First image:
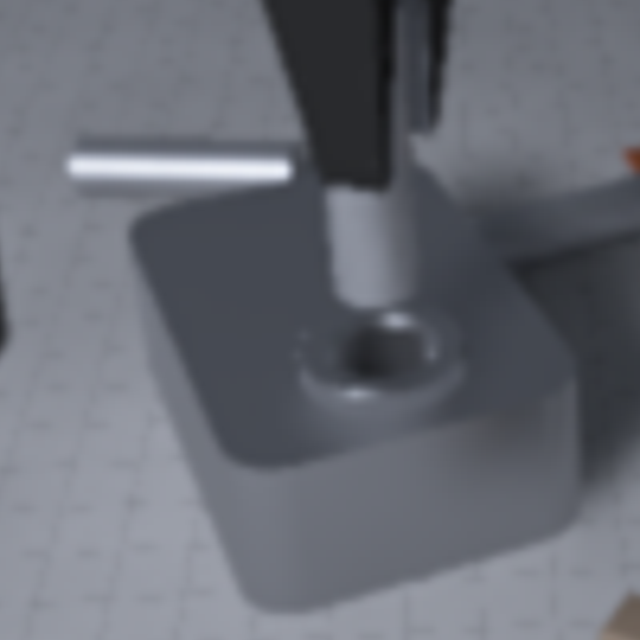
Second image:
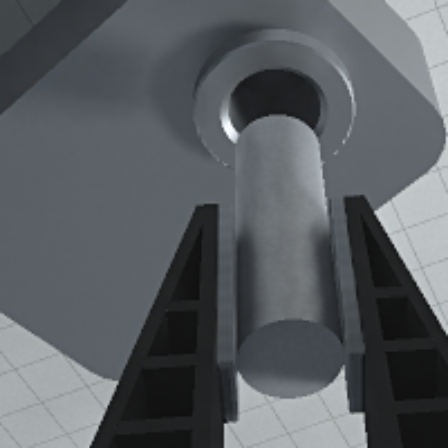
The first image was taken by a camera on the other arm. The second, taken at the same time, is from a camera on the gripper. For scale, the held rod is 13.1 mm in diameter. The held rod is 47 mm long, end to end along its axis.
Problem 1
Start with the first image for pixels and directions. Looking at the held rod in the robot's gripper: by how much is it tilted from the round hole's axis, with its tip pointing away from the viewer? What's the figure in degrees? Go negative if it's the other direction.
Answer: 0
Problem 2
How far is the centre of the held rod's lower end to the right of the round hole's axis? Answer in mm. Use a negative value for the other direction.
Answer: 0
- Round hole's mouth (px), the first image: x=382, y=345
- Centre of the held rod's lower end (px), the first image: x=377, y=284
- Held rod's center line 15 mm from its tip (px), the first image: x=371, y=200
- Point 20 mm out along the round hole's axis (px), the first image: x=373, y=237
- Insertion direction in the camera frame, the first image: [0.02, 0.87, 0.49]
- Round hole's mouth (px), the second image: x=274, y=113
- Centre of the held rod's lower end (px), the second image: x=277, y=151
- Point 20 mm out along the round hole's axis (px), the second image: x=279, y=182
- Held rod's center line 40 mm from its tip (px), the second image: x=288, y=321
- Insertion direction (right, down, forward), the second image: [-0.11, -0.58, 0.81]
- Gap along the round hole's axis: 11 mm
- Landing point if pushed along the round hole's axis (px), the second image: x=274, y=113
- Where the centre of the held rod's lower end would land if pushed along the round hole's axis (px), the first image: x=383, y=345
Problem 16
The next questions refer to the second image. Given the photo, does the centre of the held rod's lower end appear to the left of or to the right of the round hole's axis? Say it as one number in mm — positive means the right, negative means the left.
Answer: 0
